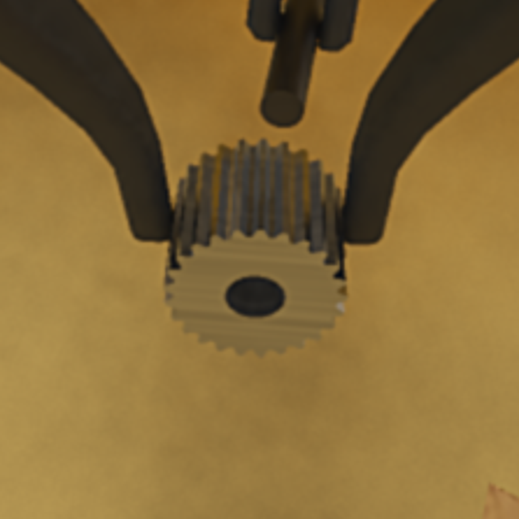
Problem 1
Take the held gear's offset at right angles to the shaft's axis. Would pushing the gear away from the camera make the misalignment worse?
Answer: No
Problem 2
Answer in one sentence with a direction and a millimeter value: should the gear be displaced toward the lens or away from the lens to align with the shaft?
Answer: It should be displaced 1.6 mm away from the lens.
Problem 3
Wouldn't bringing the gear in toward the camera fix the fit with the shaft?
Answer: No
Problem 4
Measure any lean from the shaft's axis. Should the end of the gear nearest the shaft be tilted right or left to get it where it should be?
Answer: right
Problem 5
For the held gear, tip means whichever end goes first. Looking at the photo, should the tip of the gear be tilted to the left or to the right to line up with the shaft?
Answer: To the right.
